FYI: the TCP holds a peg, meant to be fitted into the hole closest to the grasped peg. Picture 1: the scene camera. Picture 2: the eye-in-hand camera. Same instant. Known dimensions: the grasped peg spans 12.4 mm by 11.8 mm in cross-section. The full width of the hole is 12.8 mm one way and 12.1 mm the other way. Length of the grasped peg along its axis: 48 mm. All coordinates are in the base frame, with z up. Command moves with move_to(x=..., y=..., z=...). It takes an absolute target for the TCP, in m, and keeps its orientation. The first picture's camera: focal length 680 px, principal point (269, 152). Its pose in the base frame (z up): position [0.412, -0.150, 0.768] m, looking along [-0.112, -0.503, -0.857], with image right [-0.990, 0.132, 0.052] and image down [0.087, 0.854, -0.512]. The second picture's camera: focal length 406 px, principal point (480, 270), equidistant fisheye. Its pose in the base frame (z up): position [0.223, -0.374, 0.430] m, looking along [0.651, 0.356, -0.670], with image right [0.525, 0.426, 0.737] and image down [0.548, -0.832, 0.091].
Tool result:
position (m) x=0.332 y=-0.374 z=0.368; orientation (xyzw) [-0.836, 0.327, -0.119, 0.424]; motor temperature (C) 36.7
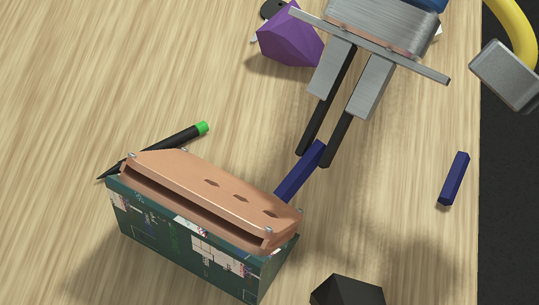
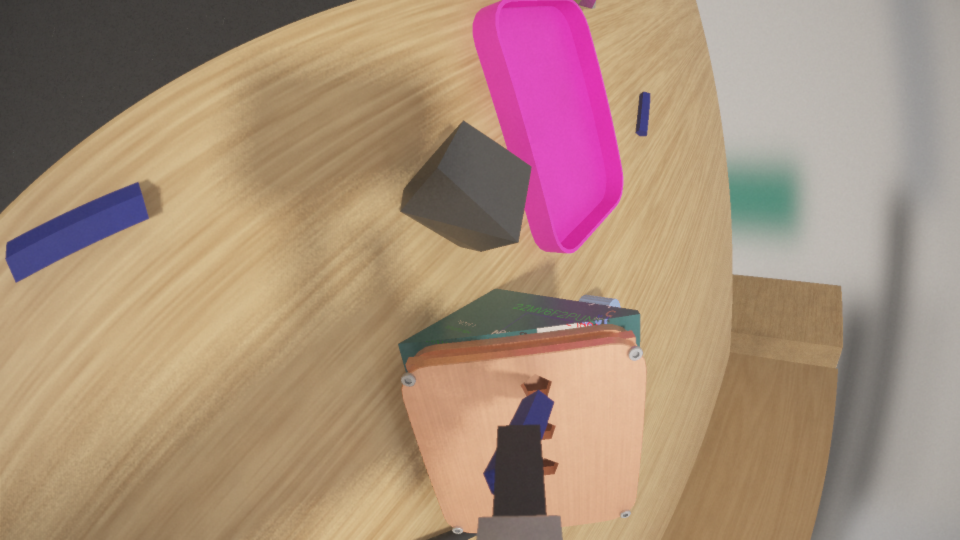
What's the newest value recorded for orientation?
[-0.836, 0.327, -0.119, 0.424]
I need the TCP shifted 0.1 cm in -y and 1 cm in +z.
move_to(x=0.332, y=-0.375, z=0.378)
